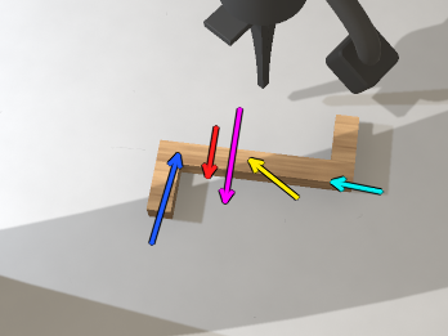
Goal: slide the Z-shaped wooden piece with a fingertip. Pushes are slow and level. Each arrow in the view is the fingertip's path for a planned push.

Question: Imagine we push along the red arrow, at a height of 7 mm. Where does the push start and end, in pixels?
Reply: From (216, 127) to (207, 176)

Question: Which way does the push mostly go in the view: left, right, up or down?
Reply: down

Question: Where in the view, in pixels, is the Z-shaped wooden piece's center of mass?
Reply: (255, 166)

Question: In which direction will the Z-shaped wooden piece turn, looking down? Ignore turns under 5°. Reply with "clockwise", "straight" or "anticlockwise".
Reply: anticlockwise
